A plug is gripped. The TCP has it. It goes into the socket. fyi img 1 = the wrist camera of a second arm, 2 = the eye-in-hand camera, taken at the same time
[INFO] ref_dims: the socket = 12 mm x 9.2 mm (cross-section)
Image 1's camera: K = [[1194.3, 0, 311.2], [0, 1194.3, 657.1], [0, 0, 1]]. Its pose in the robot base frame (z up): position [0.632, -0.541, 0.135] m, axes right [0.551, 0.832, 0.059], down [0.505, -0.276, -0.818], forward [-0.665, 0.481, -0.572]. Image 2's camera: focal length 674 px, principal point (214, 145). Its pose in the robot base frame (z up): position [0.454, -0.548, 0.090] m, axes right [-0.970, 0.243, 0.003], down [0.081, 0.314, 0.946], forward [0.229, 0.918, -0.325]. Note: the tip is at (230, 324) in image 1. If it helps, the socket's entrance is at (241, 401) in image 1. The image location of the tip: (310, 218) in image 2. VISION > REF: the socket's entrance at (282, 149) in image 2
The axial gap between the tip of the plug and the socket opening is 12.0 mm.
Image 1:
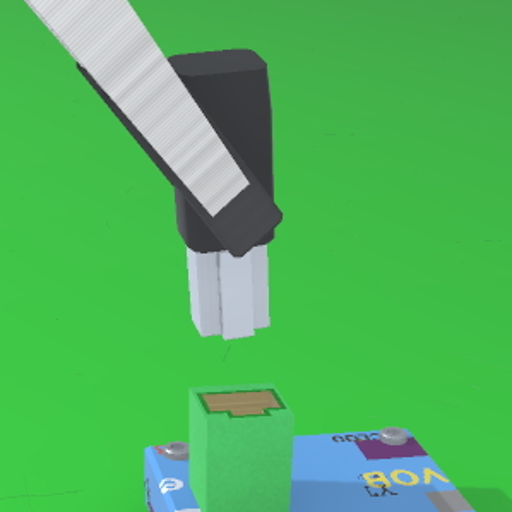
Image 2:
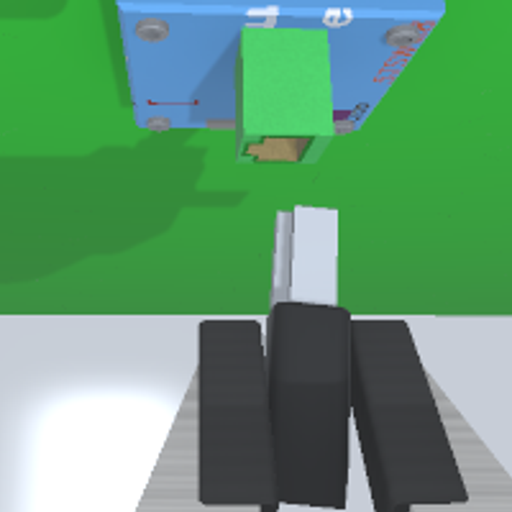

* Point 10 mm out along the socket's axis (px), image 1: (242, 344)
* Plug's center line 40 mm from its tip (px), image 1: (217, 66)
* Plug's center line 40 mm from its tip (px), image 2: (300, 497)
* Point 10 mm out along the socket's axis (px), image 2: (284, 207)
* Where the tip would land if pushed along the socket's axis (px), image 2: (307, 147)
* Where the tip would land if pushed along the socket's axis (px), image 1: (229, 392)
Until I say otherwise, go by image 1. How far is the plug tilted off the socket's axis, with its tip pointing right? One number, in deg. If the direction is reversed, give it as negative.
4
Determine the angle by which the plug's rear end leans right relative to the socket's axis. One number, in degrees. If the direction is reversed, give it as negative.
-4
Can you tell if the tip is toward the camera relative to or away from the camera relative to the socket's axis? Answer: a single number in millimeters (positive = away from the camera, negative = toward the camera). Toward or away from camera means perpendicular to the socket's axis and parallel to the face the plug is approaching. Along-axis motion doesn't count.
3.6
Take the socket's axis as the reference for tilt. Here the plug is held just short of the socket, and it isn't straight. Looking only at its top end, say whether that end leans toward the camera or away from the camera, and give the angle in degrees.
Toward the camera, 7°
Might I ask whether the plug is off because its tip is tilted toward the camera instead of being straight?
No
